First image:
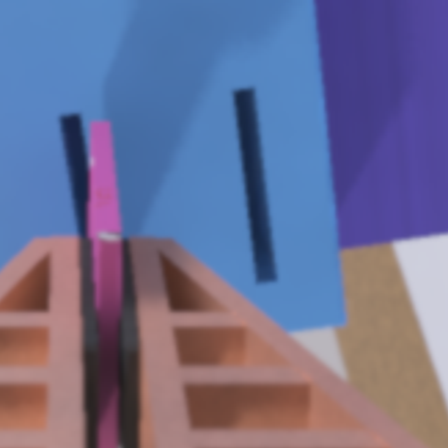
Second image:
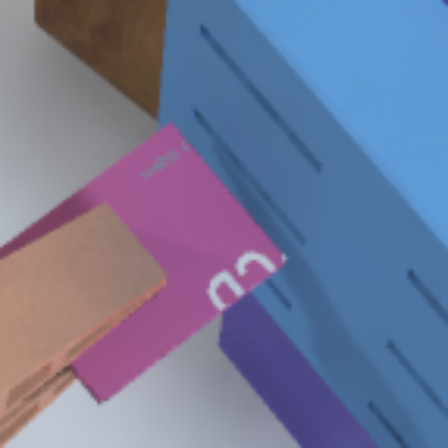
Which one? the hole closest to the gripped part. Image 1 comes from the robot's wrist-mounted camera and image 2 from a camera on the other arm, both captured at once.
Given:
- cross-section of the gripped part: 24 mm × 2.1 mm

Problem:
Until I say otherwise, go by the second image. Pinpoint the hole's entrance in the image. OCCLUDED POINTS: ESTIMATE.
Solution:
(248,175)
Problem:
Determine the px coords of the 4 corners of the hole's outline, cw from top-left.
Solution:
(192,104), (305,239), (303,247), (191,113)
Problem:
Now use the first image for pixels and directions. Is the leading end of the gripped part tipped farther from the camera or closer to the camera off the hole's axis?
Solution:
farther
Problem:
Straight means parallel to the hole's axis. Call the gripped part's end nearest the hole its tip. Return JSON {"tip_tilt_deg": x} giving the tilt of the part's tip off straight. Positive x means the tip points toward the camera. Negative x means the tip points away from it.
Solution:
{"tip_tilt_deg": -4}
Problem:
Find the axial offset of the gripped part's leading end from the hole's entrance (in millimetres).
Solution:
3 mm
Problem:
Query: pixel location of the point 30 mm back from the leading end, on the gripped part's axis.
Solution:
(107,352)
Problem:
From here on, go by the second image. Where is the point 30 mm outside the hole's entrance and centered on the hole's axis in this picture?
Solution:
(64,296)
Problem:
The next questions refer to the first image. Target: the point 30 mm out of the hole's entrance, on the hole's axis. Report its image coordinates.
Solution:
(94,354)
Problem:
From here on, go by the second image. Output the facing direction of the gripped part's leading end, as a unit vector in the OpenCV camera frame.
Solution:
[0.76, -0.61, 0.24]
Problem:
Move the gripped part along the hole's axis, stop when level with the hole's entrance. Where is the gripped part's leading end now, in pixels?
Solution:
(246,180)
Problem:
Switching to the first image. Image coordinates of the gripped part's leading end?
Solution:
(99,223)
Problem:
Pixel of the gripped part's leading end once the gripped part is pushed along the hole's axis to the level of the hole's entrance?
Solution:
(98,211)
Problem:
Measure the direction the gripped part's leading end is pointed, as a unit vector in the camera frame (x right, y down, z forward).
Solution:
[0.00, -0.22, 0.97]
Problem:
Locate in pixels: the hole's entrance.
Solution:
(85,212)
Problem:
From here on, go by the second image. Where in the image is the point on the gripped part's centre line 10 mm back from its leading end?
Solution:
(171,236)
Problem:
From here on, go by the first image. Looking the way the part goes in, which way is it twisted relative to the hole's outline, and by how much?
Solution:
Clockwise, 9°
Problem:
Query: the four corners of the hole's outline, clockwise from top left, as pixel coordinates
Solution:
(58,115), (80,112), (111,305), (89,308)
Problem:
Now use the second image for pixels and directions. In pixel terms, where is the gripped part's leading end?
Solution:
(228,193)
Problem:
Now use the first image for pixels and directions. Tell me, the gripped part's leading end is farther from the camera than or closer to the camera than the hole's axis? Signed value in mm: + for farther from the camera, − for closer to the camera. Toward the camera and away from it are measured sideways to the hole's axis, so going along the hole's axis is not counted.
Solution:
0
